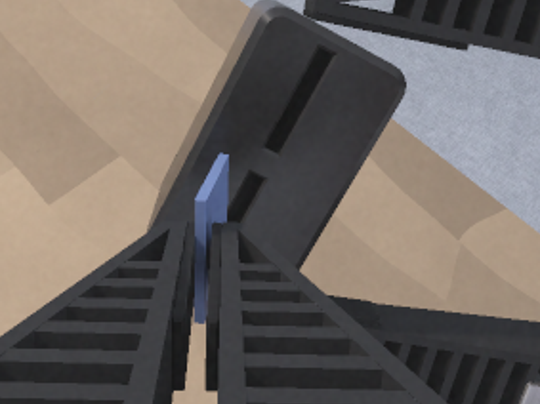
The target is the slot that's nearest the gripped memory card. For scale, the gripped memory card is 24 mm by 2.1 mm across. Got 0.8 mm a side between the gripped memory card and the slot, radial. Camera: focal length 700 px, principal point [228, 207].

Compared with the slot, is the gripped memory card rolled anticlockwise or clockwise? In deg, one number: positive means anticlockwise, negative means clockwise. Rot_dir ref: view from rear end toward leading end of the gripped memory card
25.9
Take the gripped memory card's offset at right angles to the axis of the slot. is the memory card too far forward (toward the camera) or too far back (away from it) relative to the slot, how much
too far forward, 7.8 mm
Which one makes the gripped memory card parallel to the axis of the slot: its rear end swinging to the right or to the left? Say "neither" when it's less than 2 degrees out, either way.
Right
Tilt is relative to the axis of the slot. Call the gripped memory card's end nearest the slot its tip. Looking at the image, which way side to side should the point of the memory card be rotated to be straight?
Left
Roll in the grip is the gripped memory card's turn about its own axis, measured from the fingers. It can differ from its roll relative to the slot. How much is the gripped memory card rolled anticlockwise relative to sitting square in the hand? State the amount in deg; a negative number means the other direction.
-0.1
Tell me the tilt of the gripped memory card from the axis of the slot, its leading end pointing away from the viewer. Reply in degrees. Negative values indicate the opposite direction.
-0.3
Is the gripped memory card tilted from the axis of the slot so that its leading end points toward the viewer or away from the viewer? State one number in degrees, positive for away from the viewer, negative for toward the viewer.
-0.3
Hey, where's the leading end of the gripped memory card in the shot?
[222, 206]
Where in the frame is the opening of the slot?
[232, 222]
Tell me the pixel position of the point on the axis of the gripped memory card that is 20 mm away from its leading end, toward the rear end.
[209, 239]
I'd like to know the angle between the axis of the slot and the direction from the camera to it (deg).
19.7 degrees
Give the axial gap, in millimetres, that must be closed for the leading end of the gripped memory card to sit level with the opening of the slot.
11.5 mm
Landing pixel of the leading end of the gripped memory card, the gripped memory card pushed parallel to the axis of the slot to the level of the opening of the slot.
[223, 191]
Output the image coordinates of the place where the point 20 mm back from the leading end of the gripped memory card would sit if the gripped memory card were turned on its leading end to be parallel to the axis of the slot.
[222, 239]
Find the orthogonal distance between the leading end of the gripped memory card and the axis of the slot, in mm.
8.1 mm
